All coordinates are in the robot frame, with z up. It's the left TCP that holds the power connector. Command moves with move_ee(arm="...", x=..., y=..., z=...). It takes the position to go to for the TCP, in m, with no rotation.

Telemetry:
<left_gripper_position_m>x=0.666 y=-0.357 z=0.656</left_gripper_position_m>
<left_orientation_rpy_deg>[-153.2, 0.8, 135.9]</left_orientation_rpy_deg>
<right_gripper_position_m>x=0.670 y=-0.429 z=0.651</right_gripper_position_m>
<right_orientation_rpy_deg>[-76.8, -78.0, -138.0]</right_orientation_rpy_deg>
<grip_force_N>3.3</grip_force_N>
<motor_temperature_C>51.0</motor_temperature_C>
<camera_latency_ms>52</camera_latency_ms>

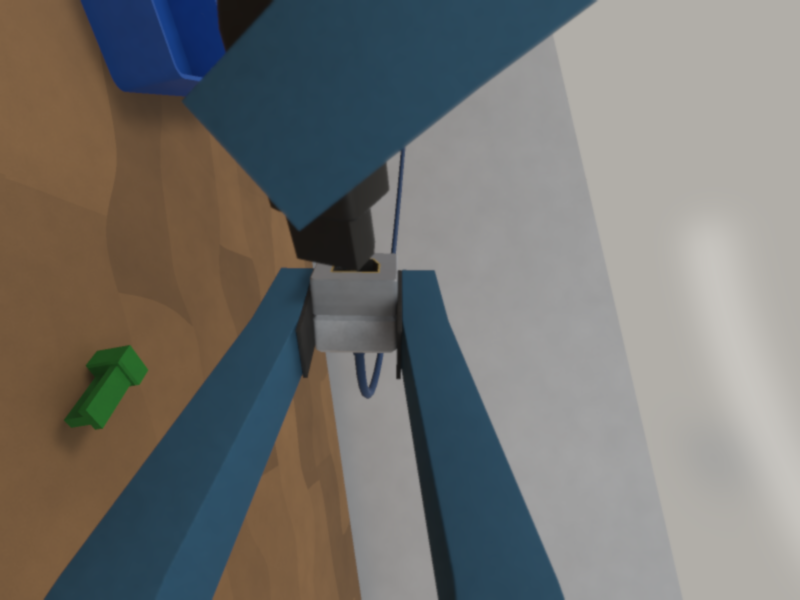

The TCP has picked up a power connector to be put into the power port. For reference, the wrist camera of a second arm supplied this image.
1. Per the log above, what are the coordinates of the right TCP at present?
x=0.670 y=-0.429 z=0.651
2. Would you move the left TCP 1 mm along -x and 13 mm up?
move_ee(arm="left", x=0.665, y=-0.357, z=0.669)
